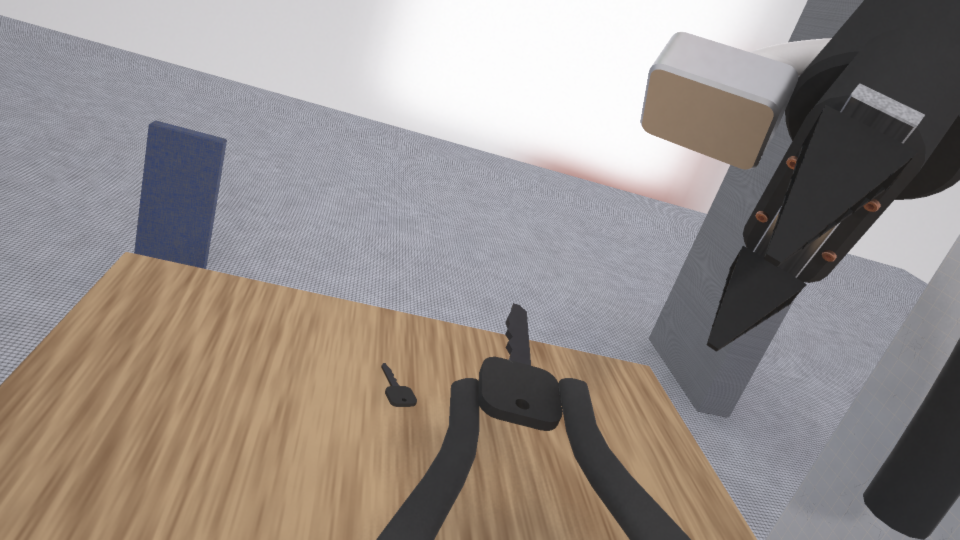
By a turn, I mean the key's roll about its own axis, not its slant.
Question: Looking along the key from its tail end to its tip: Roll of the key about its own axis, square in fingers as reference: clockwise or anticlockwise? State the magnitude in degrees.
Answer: Clockwise, 17 deg
